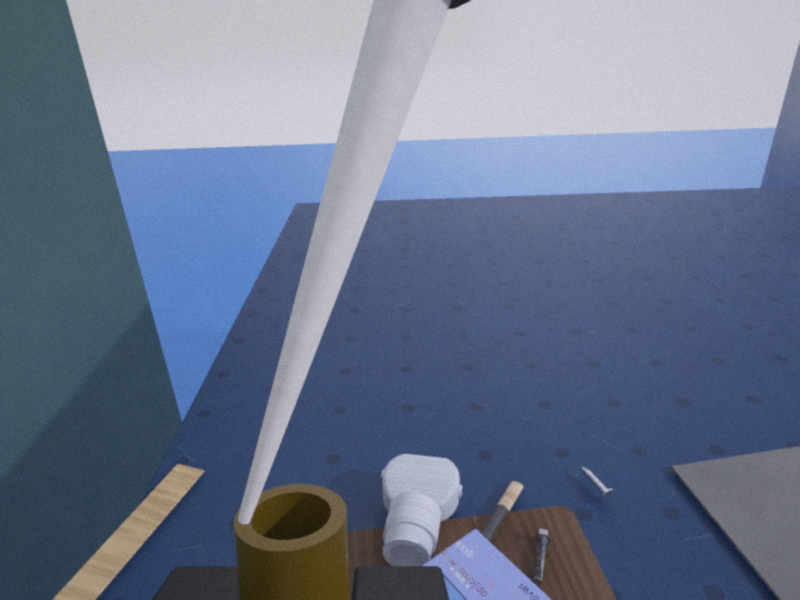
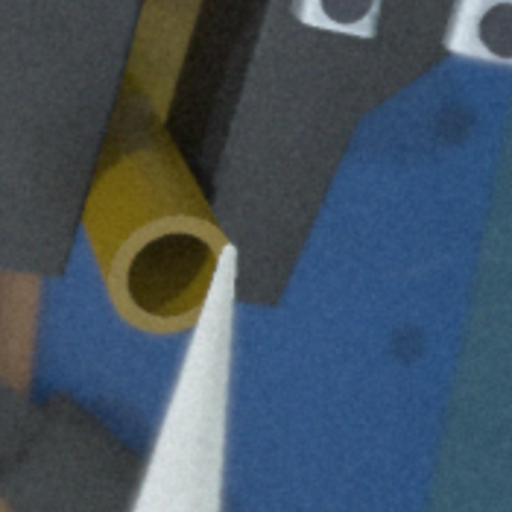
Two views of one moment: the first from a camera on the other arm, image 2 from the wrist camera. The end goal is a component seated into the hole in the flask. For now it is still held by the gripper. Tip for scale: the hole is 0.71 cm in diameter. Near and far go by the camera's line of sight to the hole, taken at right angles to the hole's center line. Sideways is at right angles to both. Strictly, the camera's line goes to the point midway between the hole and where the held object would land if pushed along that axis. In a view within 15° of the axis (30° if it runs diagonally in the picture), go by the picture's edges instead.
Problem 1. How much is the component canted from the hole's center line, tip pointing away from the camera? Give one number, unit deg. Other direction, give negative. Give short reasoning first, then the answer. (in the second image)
Tip at (229, 251)
30 mm back along its center line: (188, 455)
If it were straight, that would be at (354, 475)
The difference has a component of 82.1 px towards the camera
At about 13.98 px/mm, that's 82.1 / 13.98 = 5.9 mm
Its tail end leans asin(5.9 / 30) = 11° that way, so its tip points away from the camera
Answer: 11

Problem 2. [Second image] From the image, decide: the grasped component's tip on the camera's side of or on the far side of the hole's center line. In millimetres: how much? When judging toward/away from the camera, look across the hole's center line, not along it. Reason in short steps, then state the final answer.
The second image: tip at (229, 251), hole at (172, 274)
The first image: tip at (243, 520), hole at (291, 514)
Let g be the gap along the axis, d the offset away from the second image's camera, and s the offset to the right in the second image
s ≈ 4.6 mm
In the second image it looks 0.3 mm out along the axis: 0.5 g + 0.86 d - 0.03 s = 0.3
In the first image it looks 0.0 mm out along the axis: 0.83 g + 0.49 d - 0.26 s = 0.0
Solving: g = 1.7 mm, d = -0.5 mm
Answer: 0.5 mm to the camera's side

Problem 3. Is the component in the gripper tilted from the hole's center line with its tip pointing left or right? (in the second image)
right
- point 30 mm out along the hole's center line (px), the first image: (273, 169)
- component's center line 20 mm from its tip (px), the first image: (316, 296)
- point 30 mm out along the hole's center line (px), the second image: (280, 503)
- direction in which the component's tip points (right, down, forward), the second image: [-0.01, -0.20, 0.98]
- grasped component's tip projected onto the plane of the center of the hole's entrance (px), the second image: (224, 240)
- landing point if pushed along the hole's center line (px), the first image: (245, 538)
